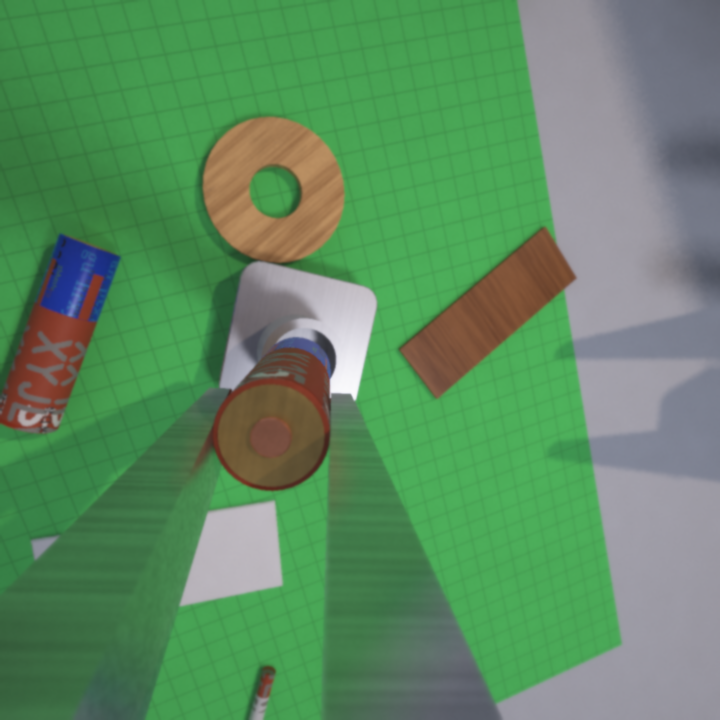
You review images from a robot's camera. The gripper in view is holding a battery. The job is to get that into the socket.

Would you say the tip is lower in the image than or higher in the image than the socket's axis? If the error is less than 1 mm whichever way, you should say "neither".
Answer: neither
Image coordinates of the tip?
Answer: (296, 370)
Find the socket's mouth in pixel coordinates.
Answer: (304, 361)
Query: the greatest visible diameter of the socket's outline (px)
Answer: 67 px
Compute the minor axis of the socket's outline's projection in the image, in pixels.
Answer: 65 px
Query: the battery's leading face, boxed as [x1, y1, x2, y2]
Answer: [262, 336, 330, 403]
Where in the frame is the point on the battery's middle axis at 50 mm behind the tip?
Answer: (281, 409)
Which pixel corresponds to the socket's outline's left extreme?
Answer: (270, 362)
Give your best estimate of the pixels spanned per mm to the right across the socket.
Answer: 2.8
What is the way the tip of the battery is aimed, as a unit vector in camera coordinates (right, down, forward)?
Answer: [-0.06, -0.15, 0.99]
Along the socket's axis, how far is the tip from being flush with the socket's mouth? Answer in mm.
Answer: Unclear from nearly end-on: about 11 to 30 mm. A look from the side would settle it.
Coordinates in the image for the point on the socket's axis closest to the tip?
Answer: (314, 371)
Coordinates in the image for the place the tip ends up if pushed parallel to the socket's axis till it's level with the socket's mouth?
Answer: (288, 360)
